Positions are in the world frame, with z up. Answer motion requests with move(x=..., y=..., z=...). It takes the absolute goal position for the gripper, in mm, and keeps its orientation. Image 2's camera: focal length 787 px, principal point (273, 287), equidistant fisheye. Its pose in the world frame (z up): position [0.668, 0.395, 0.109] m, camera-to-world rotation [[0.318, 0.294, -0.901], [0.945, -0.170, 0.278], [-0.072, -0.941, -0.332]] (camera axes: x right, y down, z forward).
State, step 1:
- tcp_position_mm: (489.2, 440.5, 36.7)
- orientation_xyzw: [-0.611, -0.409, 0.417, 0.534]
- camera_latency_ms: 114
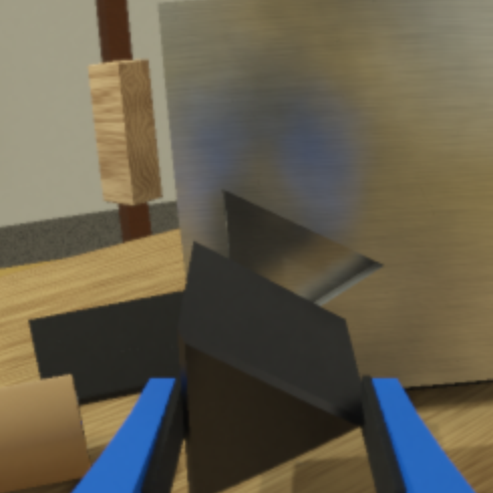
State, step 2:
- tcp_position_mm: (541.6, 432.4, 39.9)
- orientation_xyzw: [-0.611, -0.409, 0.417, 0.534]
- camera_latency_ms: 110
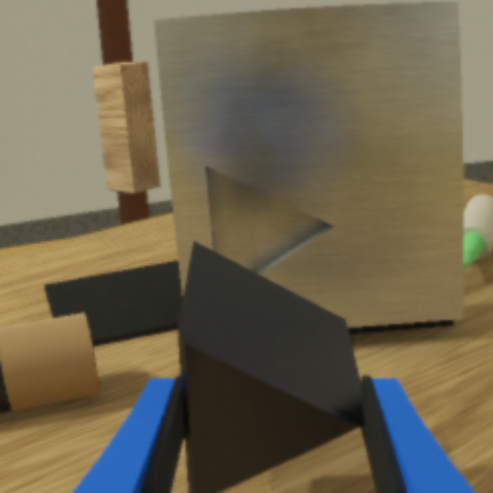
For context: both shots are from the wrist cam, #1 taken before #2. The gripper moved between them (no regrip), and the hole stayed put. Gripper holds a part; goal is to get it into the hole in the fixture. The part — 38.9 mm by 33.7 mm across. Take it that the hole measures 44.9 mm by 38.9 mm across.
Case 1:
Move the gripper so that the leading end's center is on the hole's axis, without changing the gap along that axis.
move(x=541.7, y=432.8, z=39.9)
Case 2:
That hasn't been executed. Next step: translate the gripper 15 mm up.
move(x=541.6, y=432.4, z=54.9)
